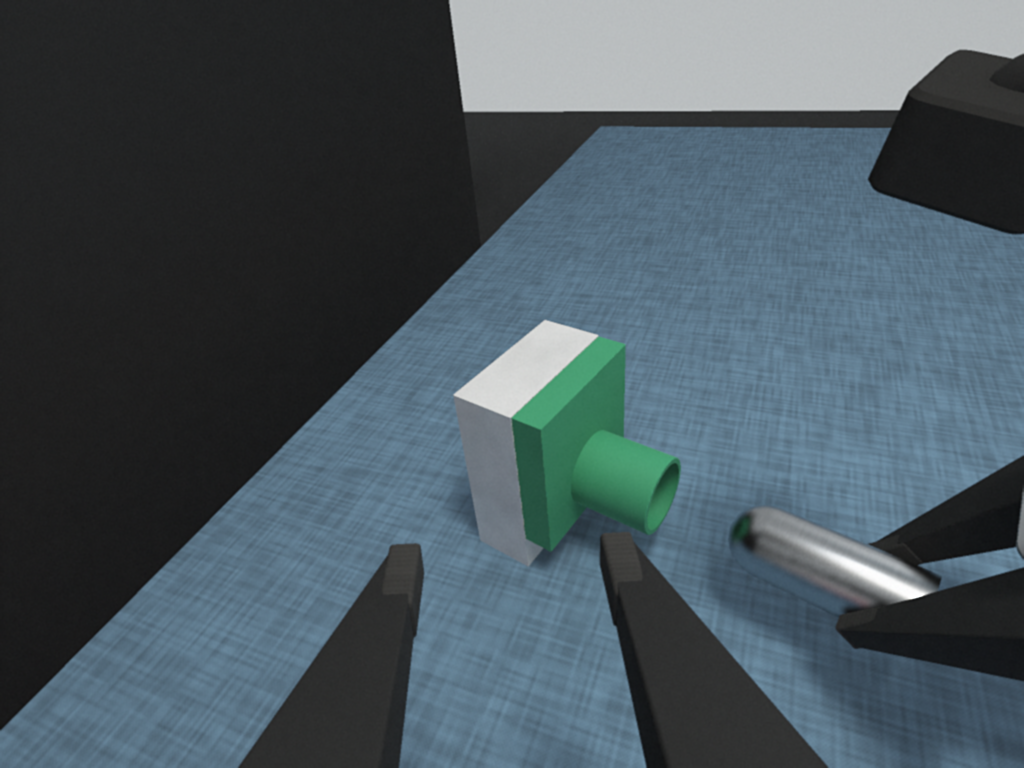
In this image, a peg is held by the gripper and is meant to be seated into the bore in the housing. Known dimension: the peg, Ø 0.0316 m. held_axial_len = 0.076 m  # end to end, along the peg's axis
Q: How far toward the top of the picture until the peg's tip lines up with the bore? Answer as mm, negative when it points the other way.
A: 0
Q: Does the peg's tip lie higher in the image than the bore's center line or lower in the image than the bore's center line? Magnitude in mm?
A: 0 mm
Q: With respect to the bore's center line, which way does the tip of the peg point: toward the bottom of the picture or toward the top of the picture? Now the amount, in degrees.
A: 2° up
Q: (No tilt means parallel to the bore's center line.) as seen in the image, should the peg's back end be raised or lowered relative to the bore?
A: it should be raised.
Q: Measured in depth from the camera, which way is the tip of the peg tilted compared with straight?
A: Away from the camera
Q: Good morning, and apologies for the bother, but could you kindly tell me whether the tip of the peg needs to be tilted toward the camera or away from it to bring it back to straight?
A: Toward
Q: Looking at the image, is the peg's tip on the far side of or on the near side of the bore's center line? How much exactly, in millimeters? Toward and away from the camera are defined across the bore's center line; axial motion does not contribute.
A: 1 mm to the far side
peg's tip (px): [732, 525]
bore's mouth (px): [663, 496]
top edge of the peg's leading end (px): [734, 519]
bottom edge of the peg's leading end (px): [729, 532]
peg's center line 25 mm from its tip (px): [789, 551]
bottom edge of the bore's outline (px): [650, 529]
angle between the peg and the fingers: 52°
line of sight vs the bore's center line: 75°
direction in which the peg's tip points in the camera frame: [-0.77, -0.31, 0.56]
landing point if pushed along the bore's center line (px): [663, 497]
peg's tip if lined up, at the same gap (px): [732, 524]
